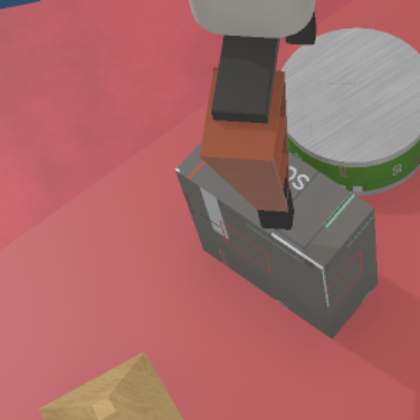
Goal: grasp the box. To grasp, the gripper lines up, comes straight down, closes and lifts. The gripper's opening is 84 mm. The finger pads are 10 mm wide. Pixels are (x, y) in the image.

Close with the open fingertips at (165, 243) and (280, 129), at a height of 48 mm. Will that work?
Yes.
